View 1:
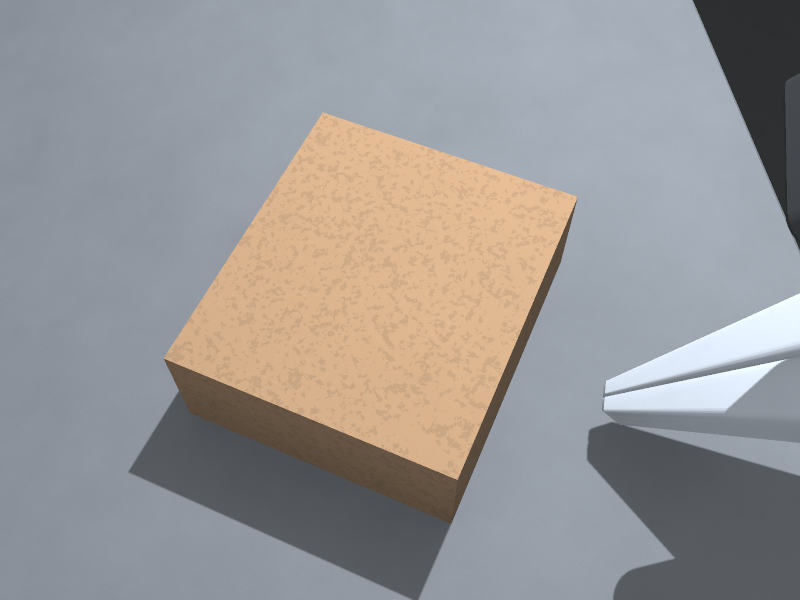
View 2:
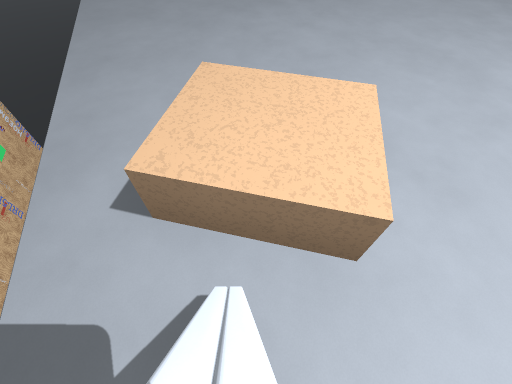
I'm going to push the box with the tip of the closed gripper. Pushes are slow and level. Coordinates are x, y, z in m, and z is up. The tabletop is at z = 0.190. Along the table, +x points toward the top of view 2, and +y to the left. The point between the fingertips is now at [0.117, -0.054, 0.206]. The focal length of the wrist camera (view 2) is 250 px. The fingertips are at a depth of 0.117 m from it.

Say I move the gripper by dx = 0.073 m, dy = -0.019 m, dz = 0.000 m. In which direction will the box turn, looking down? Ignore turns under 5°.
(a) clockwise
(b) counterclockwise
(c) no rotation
c
